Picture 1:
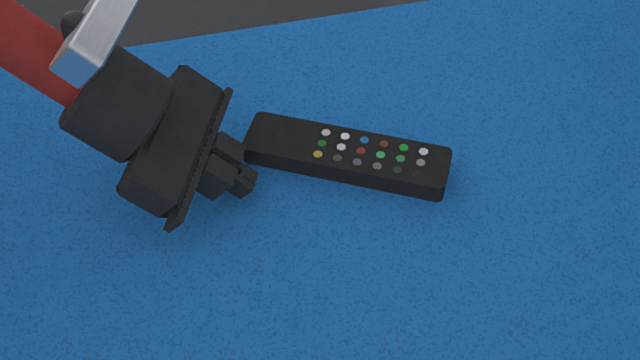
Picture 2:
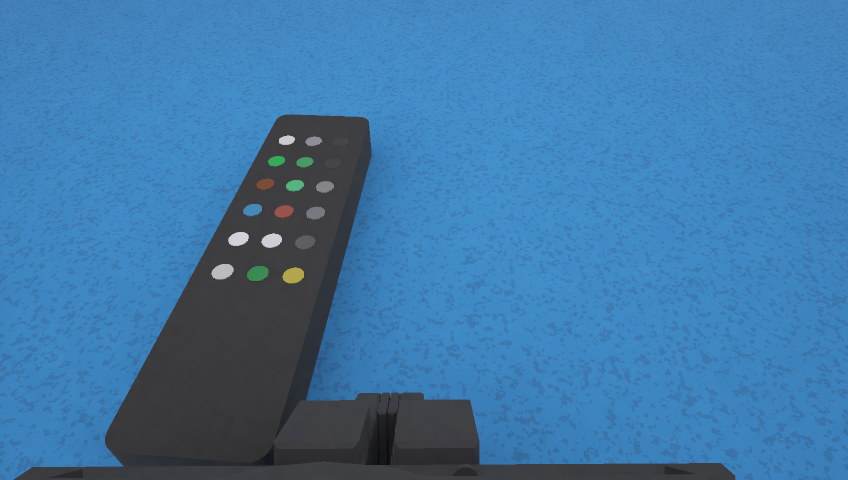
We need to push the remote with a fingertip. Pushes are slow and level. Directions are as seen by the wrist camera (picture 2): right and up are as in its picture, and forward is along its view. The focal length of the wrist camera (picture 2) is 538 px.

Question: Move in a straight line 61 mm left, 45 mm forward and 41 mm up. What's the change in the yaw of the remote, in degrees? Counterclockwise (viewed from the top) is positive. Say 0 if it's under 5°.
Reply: -35

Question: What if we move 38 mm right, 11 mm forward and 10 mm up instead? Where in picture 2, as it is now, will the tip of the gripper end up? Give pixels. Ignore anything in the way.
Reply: (520, 378)
